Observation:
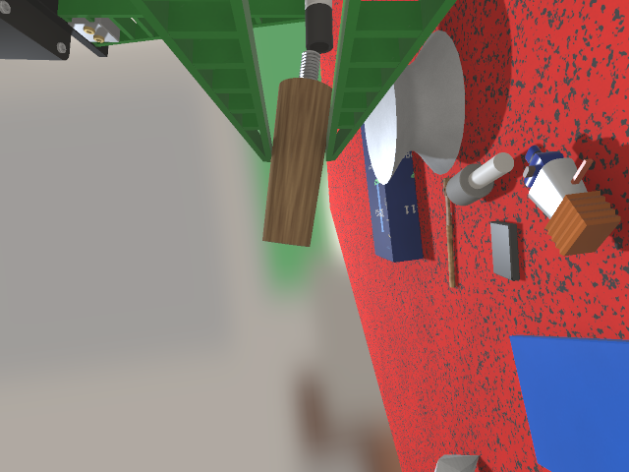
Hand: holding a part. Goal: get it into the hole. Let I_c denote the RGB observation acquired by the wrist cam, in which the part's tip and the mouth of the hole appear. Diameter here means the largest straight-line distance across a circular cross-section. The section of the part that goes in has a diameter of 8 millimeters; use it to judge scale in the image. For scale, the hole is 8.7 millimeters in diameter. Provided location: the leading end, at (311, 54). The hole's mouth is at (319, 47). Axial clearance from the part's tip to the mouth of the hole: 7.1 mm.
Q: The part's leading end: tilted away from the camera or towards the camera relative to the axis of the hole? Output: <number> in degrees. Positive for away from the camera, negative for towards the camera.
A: +0.3

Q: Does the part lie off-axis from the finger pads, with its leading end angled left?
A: no

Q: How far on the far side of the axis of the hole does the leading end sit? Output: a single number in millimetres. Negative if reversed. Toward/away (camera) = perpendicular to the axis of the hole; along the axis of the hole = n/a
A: -8.0
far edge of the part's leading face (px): (311, 59)
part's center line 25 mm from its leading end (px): (303, 114)
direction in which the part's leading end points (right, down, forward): [0.13, -0.99, 0.05]
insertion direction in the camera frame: [-0.02, -1.00, 0.04]
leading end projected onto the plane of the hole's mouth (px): (311, 37)
